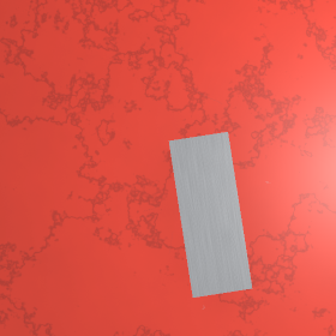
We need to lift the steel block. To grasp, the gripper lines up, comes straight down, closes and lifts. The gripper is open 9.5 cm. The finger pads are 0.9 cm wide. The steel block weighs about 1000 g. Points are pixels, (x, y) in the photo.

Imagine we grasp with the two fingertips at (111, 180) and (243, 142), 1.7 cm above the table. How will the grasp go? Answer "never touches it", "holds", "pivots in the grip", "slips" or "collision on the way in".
pivots in the grip
